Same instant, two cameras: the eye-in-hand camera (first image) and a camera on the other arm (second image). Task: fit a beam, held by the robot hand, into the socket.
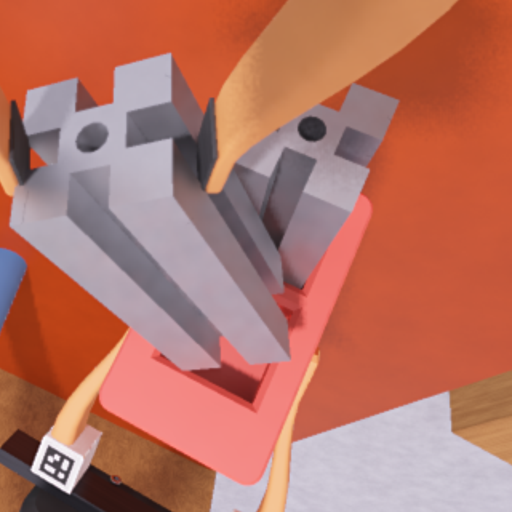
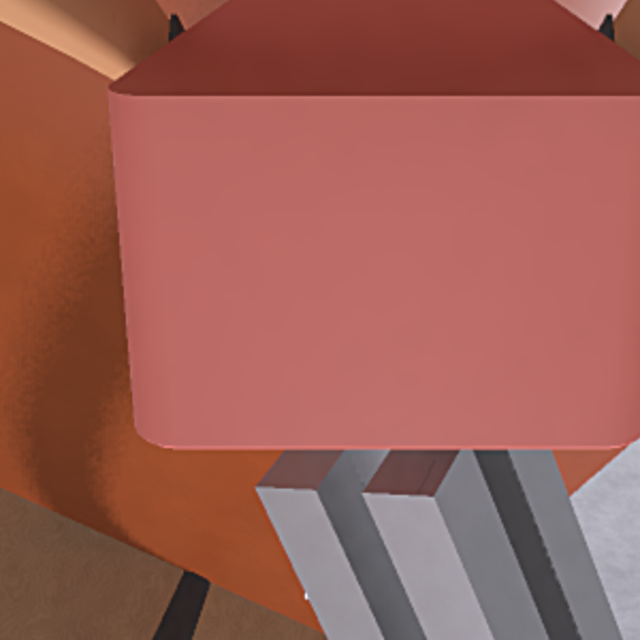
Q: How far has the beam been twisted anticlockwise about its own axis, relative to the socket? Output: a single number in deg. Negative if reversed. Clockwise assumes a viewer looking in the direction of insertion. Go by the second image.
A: 28.5
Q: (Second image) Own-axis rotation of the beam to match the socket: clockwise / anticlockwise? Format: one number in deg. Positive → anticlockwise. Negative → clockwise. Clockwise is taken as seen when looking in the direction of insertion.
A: -28.5
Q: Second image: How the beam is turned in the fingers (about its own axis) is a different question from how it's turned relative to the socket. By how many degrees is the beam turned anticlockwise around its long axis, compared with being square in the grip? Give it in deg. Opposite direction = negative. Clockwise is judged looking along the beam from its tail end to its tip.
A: -3.0
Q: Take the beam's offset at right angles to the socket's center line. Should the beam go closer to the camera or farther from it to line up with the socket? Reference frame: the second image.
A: Closer
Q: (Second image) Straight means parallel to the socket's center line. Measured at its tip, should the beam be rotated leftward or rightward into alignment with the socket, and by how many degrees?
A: Rightward, 20.6°
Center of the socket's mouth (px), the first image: (226, 332)
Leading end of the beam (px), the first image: (232, 312)
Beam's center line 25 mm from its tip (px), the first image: (205, 279)
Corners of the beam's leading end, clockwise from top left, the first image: (180, 270), (280, 256), (291, 361), (182, 370)
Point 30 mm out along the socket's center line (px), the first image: (232, 314)
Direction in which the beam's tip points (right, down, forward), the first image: [0.40, 0.50, 0.77]
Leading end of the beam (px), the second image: (388, 418)
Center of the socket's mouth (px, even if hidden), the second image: (385, 292)
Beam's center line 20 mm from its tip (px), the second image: (435, 527)
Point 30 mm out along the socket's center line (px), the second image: (386, 480)
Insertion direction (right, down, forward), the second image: [0.00, -0.97, -0.25]
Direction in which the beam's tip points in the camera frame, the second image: [-0.35, -0.90, -0.24]
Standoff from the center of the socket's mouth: 21.1 mm
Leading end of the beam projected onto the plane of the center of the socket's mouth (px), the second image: (388, 285)
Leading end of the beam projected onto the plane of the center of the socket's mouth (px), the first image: (228, 325)
